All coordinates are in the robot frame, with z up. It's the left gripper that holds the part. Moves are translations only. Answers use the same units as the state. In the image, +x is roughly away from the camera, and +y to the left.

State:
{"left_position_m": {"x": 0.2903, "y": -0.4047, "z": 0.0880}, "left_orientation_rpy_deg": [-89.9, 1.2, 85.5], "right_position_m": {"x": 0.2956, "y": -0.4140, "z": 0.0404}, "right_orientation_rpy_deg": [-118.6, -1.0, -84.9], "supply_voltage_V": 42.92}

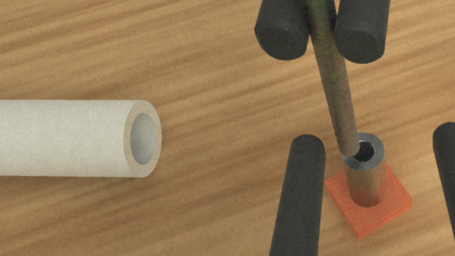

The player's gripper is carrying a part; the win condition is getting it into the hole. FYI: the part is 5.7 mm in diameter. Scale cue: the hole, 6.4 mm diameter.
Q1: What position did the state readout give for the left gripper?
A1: {"x": 0.2903, "y": -0.4047, "z": 0.0880}
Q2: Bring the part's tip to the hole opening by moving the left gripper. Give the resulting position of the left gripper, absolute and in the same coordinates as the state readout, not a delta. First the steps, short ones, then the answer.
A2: Now at {"x": 0.2903, "y": -0.4047, "z": 0.0880}
Move by {"x": 0.0014, "y": -0.0033, "z": -0.0051}
x: 0.2903 + 0.0014 = 0.2917
y: -0.4047 - 0.0033 = -0.4080
z: 0.0880 - 0.0051 = 0.0829
=> {"x": 0.2917, "y": -0.4080, "z": 0.0829}
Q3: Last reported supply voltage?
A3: 42.92 V
